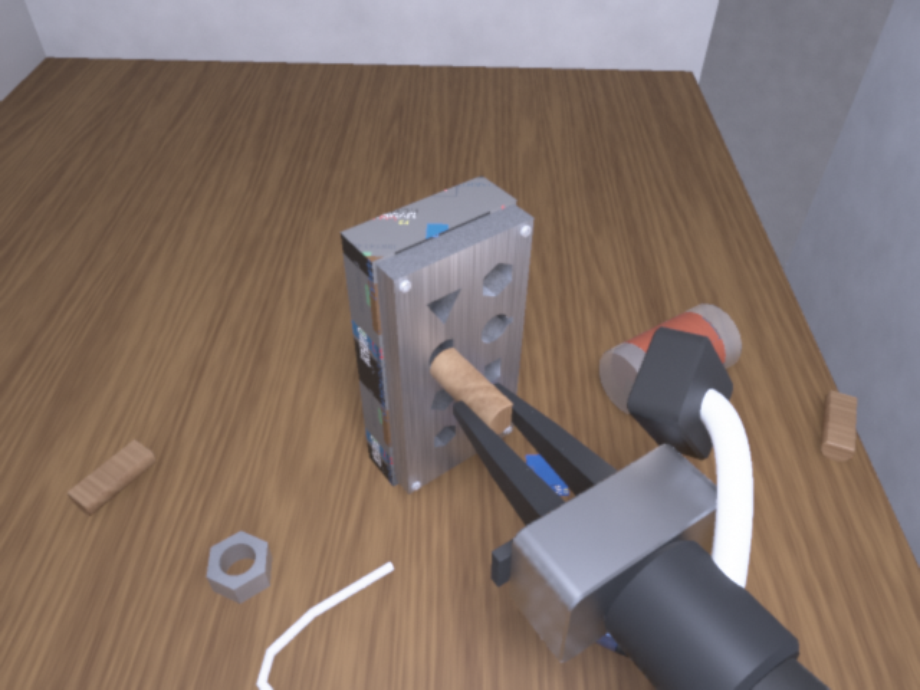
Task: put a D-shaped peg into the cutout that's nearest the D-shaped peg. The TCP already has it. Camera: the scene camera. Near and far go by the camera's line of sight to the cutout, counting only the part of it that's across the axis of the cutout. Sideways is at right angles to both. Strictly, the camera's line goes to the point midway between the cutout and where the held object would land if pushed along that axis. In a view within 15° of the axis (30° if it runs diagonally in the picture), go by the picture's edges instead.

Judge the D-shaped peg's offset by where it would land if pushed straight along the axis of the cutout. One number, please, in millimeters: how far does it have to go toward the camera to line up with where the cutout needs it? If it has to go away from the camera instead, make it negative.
+5 mm
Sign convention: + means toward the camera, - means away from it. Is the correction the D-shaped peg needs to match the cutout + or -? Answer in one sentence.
The correction is +.
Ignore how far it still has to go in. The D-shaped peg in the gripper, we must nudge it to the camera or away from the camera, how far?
To the camera, 5 mm.
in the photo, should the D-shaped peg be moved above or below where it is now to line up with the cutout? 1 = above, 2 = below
1
